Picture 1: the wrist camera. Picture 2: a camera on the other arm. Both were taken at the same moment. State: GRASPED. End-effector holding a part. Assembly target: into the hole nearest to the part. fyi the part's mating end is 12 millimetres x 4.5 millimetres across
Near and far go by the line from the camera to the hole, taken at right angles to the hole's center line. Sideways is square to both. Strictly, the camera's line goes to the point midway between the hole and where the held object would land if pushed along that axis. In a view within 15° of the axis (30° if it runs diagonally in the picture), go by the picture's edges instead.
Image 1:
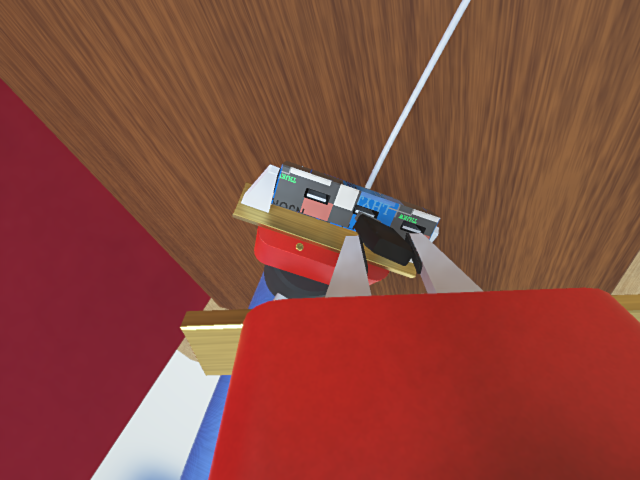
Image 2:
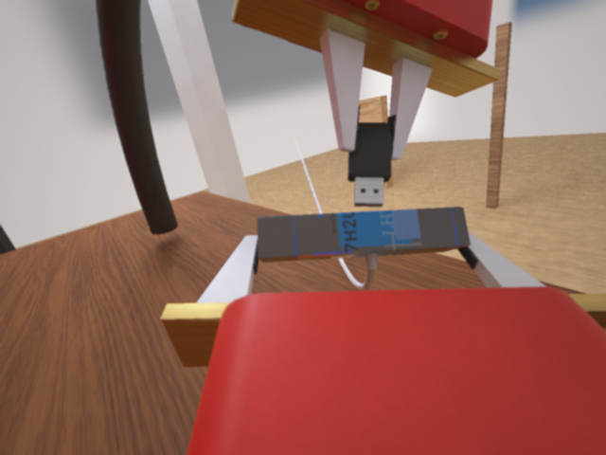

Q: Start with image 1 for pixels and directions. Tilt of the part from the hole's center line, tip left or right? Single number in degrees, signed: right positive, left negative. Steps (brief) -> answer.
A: Tip at (367, 219)
30 mm back along its center line: (386, 244)
If it were straight, that would be at (377, 241)
The difference has a component of 7.8 px right
At about 2.62 px/mm, that's 7.8 / 2.62 = 3.0 mm
Its back end leans asin(3.0 / 30) = 6° that way, so its tip points left
=> -6
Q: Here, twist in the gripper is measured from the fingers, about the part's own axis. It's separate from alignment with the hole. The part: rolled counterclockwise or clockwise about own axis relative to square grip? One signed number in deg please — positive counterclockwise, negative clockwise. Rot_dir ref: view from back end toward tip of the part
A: -29
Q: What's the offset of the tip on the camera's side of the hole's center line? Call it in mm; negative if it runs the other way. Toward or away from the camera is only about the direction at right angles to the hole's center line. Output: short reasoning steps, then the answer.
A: Image 1: tip at (367, 219), hole at (365, 212)
Image 2: tip at (368, 205), hole at (366, 217)
Let g be the gap along the axis, d the offset away from image 1's camera, and s the offset to the right in image 1
s ≈ -0.7 mm
In image 1 it looks 3.3 mm out along the axis: 0.3 g + 0.96 d + 0.01 s = 3.3
In image 2 it looks 5.0 mm out along the axis: 0.97 g + 0.11 d - 0.2 s = 5.0
Solving: g = 4.8 mm, d = 1.9 mm
=> -1.9
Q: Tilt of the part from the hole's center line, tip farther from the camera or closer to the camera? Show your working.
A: Tip at (367, 219)
30 mm back along its center line: (386, 244)
If it were straight, that would be at (377, 241)
The difference has a component of 6.0 px farther from the camera
At about 2.37 px/mm, that's 6.0 / 2.37 = 2.5 mm
Its back end leans asin(2.5 / 30) = 5° that way, so its tip points closer to the camera
=> closer
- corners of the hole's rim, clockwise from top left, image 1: (355, 204), (379, 212), (375, 221), (352, 213)
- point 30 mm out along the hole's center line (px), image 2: (359, 153)
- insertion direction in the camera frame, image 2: [0.06, 0.98, -0.21]
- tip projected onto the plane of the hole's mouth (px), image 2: (369, 216)
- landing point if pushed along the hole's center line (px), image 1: (365, 216)
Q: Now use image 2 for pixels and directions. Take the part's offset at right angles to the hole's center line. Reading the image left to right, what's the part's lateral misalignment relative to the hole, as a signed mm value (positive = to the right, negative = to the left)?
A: +1.4 mm
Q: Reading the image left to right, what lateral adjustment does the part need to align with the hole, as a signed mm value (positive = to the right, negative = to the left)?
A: -1.4 mm
